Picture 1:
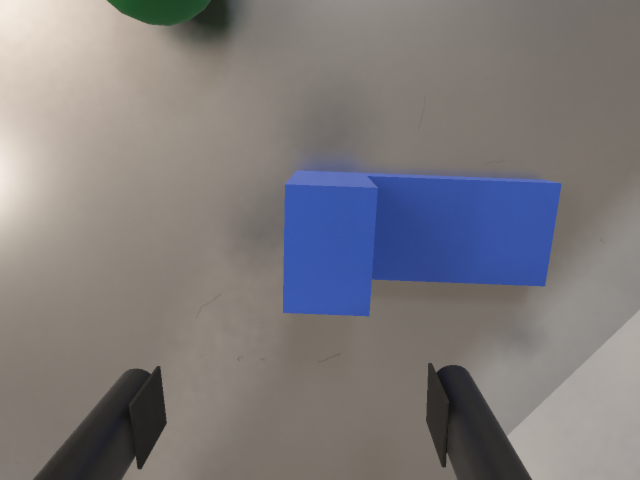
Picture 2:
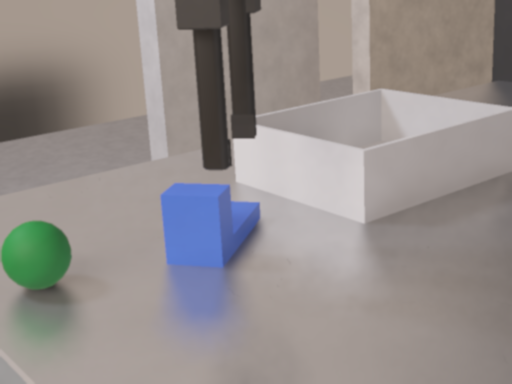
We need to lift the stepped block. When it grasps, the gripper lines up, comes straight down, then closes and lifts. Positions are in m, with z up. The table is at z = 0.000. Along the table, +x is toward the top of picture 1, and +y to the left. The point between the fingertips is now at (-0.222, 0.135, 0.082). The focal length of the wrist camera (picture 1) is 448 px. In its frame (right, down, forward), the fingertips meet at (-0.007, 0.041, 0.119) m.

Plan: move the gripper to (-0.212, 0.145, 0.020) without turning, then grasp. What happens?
It's held firmly, and lifts cleanly.

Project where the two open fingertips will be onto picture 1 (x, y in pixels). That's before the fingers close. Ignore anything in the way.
(194, 283) and (371, 281)

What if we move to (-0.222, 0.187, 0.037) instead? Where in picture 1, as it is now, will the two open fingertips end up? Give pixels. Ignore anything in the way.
(66, 324) and (257, 321)

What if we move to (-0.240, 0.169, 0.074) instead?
(64, 435) and (300, 433)
